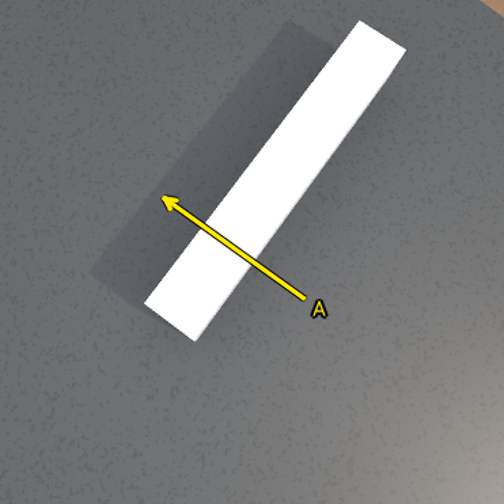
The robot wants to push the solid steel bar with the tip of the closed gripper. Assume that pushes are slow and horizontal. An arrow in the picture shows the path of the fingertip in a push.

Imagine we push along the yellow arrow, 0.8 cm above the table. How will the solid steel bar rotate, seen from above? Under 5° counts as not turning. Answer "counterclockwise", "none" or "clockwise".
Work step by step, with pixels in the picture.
The push goes from [303, 298] to [164, 198].
In the picture, it goes mostly left.
The center of mass is at [278, 180].
The push's line passes below the center of mass.
Pushing left, below the center of mass, turns it clockwise.
Answer: clockwise
